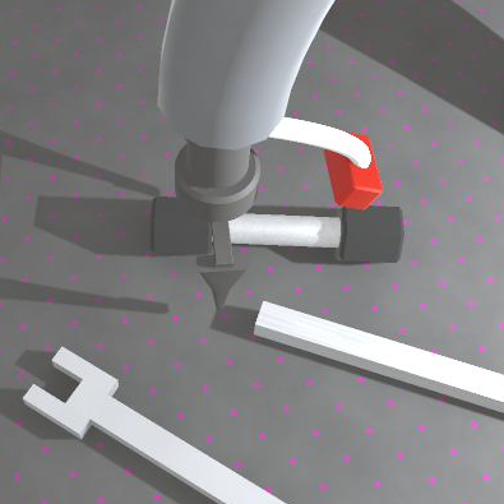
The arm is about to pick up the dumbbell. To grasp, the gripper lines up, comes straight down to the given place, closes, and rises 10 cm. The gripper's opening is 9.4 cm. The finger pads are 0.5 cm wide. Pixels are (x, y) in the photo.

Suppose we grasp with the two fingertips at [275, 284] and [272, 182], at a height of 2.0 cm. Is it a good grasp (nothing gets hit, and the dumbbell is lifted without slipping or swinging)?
Yes
